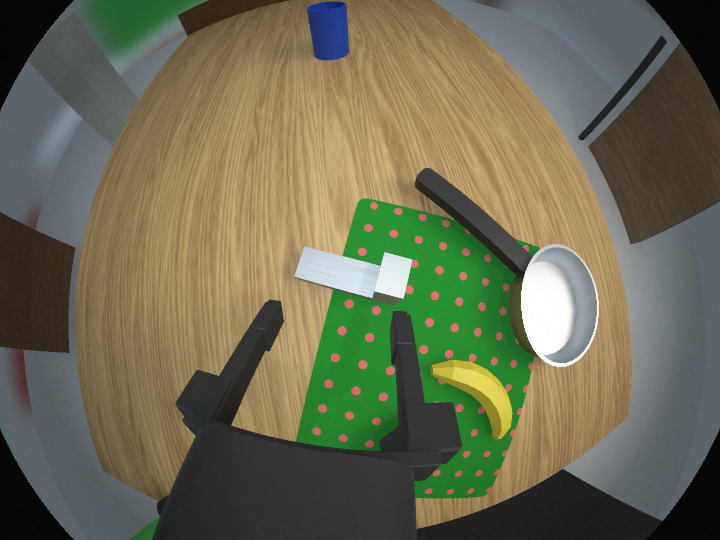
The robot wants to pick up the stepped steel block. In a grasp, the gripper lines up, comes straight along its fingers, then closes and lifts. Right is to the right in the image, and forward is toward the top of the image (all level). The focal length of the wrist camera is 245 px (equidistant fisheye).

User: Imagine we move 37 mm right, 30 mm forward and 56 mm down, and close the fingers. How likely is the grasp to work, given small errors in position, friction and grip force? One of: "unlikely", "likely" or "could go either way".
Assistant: likely
